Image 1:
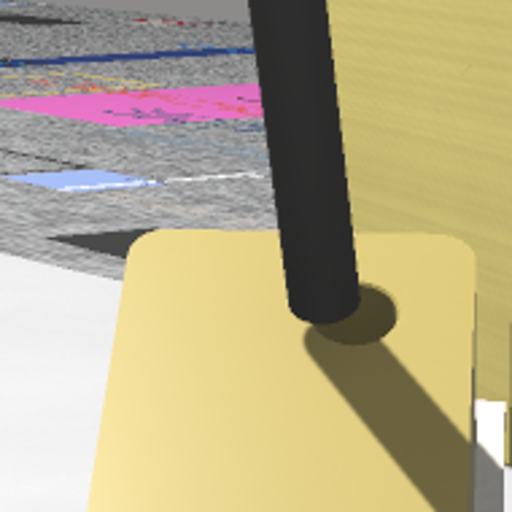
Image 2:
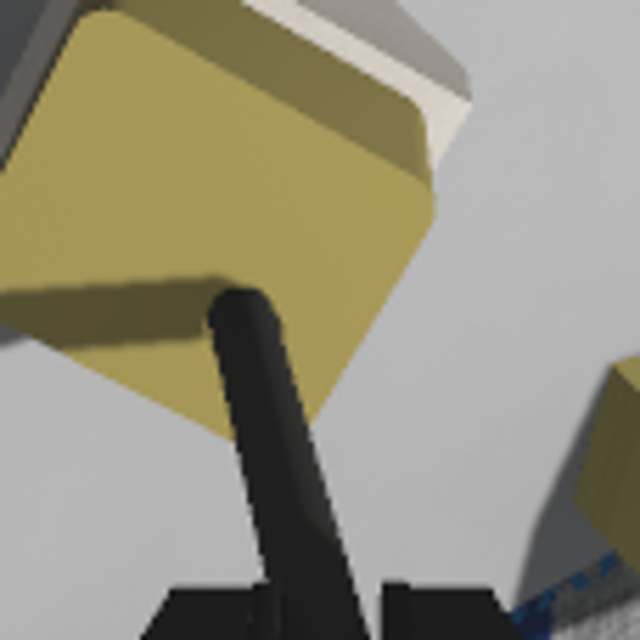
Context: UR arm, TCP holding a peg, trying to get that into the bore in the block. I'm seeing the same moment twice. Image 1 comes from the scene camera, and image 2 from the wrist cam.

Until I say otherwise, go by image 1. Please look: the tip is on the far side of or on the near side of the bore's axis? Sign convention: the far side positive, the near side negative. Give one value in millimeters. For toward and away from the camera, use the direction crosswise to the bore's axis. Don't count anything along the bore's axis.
-1.3
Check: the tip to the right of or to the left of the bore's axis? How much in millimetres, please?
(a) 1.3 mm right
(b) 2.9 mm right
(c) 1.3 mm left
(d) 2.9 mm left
d
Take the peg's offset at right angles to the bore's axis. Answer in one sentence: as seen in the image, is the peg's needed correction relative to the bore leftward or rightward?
Its needed correction is rightward.
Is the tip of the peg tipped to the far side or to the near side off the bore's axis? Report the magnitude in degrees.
Near side, 6.9°
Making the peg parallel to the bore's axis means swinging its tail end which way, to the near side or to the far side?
Near side
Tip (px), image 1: (324, 304)
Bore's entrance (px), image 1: (355, 313)
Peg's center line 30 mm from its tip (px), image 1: (293, 55)
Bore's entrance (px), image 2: (242, 334)
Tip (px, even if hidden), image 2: (241, 315)
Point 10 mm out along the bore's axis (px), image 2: (239, 372)
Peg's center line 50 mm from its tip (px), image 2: (297, 534)
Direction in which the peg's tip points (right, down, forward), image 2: [-0.13, -0.52, 0.84]
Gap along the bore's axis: 2.8 mm
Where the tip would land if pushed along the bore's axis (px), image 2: (241, 305)
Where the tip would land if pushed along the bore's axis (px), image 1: (325, 324)
